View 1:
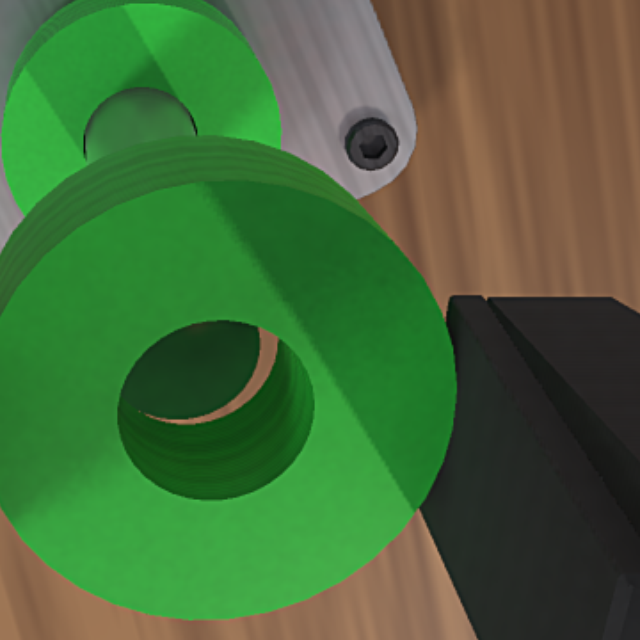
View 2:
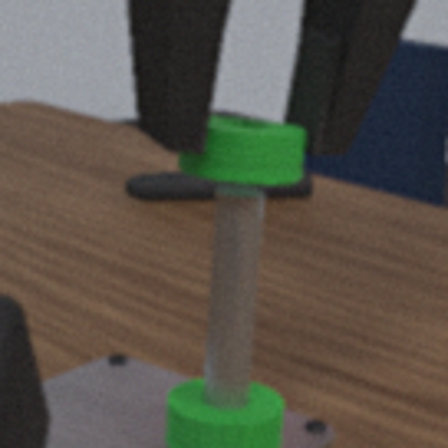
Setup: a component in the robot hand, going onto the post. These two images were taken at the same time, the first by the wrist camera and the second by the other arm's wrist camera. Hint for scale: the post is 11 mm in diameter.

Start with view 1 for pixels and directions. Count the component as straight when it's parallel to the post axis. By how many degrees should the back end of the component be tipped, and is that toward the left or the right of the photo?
3°, toward the left.
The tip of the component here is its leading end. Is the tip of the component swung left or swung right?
It's swung left.
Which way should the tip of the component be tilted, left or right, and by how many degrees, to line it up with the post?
Right, 3 degrees
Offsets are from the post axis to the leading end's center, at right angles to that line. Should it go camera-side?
No.
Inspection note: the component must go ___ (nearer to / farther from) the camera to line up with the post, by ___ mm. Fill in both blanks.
Farther from, 1.8 mm
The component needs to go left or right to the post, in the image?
Left
